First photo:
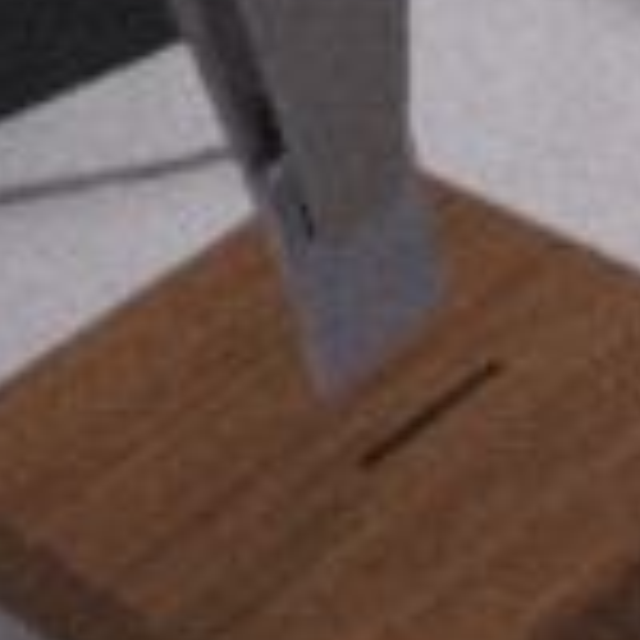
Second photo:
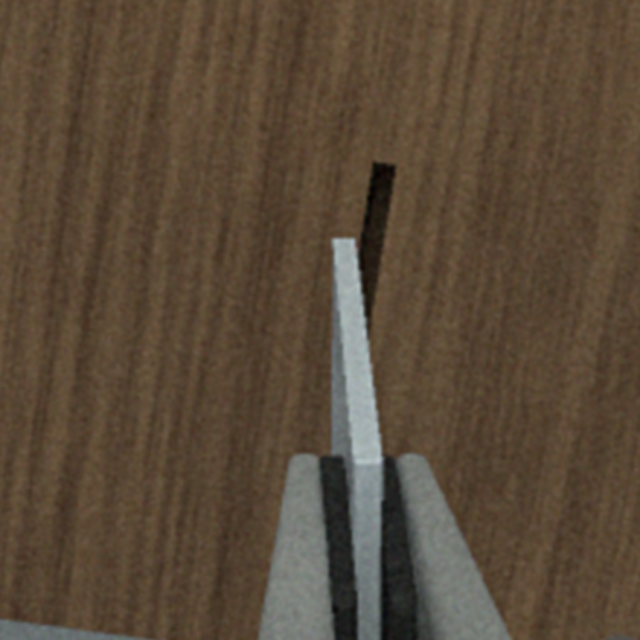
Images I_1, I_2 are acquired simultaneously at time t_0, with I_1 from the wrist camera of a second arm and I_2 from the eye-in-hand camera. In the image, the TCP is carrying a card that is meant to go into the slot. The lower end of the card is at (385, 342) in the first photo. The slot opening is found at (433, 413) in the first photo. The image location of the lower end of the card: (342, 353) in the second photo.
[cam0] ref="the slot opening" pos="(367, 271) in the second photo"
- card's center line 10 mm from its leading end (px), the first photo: (367, 278)
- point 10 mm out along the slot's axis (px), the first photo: (417, 353)
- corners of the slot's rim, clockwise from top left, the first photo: (356, 462), (493, 359), (507, 366), (370, 470)
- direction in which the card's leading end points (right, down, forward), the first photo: [0.09, 0.73, 0.68]
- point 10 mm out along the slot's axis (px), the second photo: (374, 324)
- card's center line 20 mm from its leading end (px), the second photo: (356, 498)
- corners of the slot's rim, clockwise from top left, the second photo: (372, 161), (396, 165), (361, 379), (337, 376)
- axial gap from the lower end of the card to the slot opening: 12 mm
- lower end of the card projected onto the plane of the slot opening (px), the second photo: (336, 286)
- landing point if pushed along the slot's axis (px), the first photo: (405, 414)
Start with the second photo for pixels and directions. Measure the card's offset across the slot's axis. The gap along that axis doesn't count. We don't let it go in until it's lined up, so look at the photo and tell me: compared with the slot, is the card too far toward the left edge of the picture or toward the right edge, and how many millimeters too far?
Toward the left edge, 3 mm
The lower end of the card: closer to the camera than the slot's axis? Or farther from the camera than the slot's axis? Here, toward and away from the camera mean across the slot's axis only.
farther
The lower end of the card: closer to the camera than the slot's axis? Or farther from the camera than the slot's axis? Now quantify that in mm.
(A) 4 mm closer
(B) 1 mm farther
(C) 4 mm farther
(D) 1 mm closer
B
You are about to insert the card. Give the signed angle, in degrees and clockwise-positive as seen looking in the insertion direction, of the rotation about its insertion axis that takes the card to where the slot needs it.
+8°
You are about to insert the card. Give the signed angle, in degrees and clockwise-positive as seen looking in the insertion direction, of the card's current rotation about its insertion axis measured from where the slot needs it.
-8°
